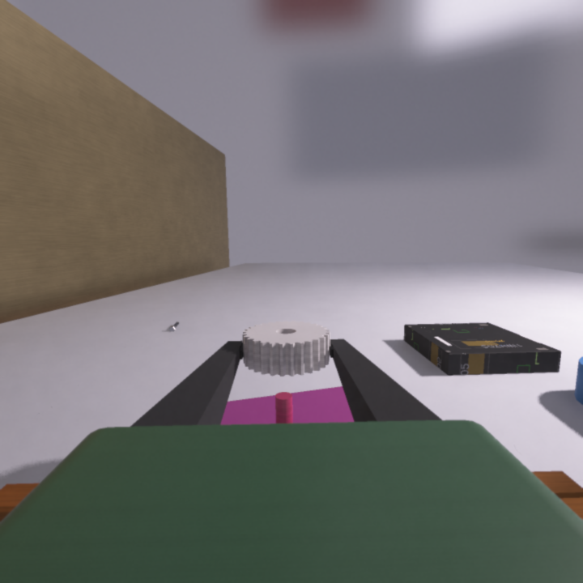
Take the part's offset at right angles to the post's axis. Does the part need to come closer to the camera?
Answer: No.
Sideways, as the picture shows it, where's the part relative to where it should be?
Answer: Too far right
